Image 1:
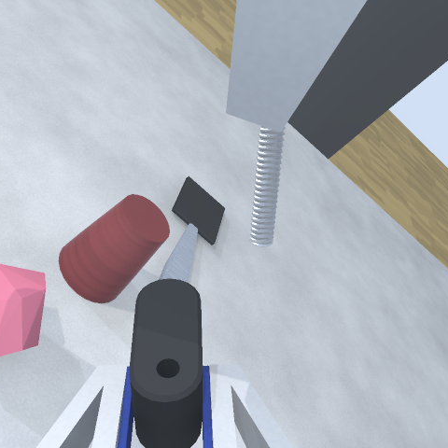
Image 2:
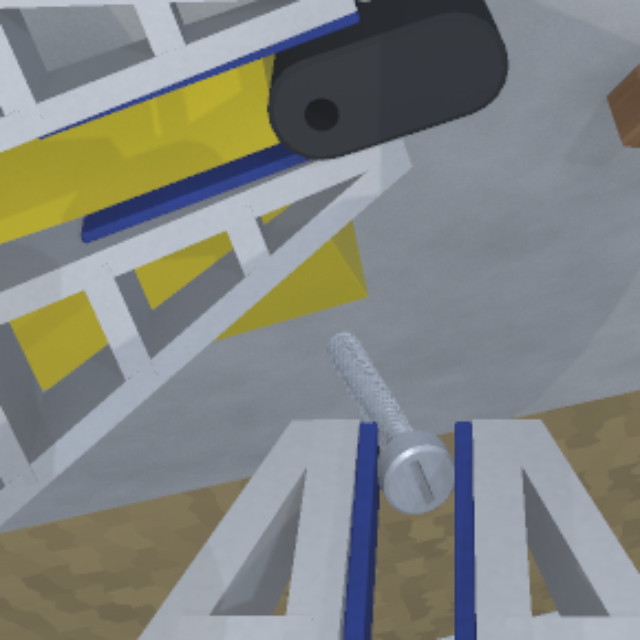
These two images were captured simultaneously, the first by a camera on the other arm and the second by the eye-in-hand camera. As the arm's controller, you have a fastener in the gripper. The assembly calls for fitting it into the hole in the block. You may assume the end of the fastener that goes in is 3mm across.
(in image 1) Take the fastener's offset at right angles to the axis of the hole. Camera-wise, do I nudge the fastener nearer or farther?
farther
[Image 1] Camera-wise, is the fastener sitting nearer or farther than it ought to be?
nearer
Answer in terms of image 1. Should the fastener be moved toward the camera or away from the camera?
away from the camera
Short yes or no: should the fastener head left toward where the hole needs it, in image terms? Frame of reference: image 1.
Yes
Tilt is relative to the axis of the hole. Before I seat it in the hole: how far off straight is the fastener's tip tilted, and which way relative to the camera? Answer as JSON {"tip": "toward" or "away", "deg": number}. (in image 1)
{"tip": "toward", "deg": 14}
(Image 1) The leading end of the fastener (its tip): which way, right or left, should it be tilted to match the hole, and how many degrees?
Right, 2°
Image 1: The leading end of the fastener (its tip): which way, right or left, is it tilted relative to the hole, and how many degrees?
Left, 2°
